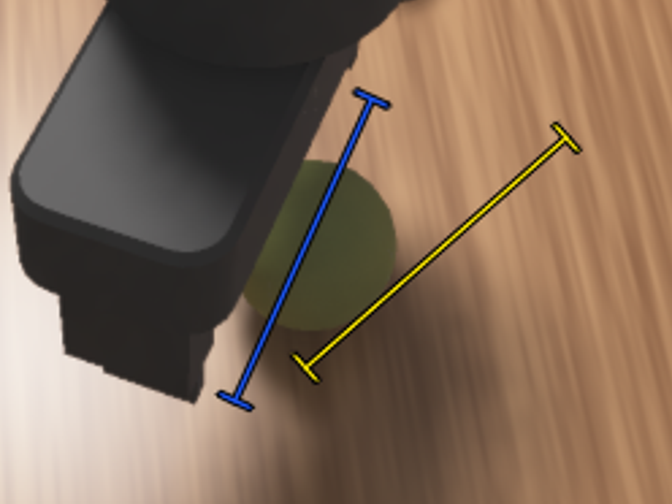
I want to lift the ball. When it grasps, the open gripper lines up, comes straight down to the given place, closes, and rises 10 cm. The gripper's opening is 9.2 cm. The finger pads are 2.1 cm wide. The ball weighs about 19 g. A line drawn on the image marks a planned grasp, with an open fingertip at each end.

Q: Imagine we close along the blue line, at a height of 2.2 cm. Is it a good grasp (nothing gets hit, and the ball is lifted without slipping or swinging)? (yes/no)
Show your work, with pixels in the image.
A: Open fingertips: [235, 400] and [371, 98]
Way in: clear.
The fingers overlap it by 1.7 cm from their tips.
Width at the pads: 3.8 cm
Once gripped, the pads press on it about 10° from head-on.
Weight: about 19 g
Center of mass: [311, 245], 0.1 cm horizontally from the middle of where it's gripped
The pads can hold that.
Answer: yes
